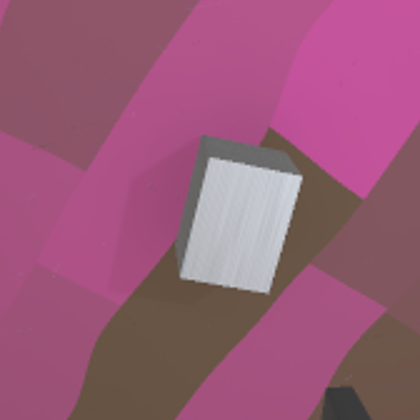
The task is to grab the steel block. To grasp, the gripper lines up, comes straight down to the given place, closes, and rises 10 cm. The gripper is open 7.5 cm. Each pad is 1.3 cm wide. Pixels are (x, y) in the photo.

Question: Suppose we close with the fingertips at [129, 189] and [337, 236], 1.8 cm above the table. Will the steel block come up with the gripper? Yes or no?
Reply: Yes
